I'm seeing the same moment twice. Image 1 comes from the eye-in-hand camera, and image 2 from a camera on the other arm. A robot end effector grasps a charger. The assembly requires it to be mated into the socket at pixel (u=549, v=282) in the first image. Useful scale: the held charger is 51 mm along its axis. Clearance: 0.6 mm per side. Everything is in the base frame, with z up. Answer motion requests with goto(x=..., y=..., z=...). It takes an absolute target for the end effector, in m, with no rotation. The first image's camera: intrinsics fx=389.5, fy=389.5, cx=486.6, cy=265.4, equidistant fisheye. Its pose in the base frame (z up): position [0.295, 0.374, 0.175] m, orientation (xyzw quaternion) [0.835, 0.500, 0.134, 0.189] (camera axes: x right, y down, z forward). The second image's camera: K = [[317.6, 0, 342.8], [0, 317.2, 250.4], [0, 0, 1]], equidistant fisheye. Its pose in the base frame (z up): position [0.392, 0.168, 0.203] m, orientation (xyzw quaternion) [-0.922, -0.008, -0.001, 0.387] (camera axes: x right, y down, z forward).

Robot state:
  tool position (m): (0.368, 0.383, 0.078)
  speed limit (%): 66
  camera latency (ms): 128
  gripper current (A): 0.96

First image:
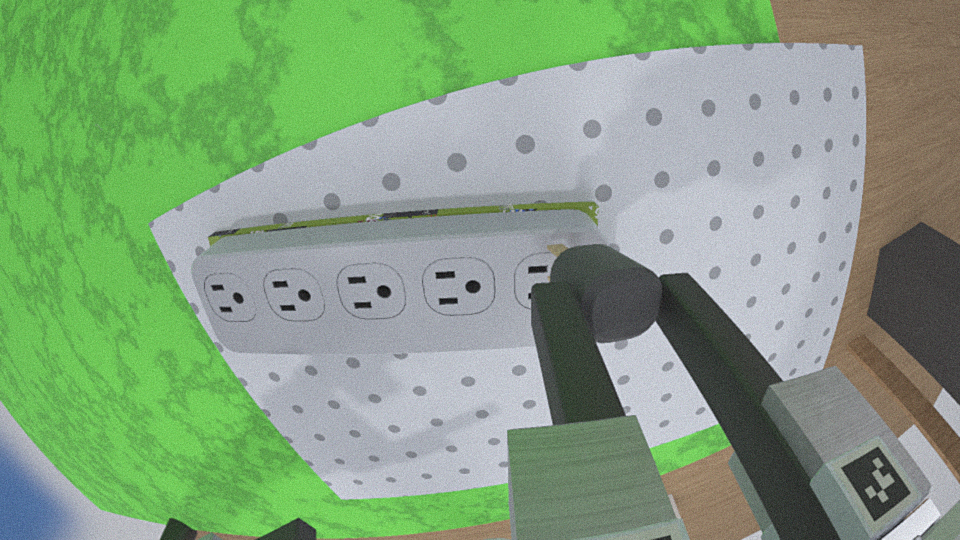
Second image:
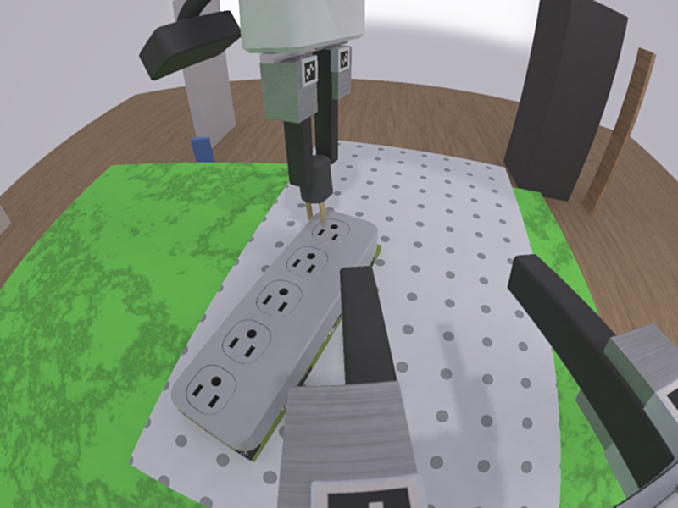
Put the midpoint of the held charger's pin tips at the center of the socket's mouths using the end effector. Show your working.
Now at (0.368, 0.383, 0.078)
Move by (0.009, -0.010, -0.006)
x: 0.368 + 0.009 = 0.377
y: 0.383 - 0.010 = 0.373
z: 0.078 - 0.006 = 0.072
So: goto(x=0.377, y=0.373, z=0.072)
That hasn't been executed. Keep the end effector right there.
goto(x=0.368, y=0.383, z=0.078)
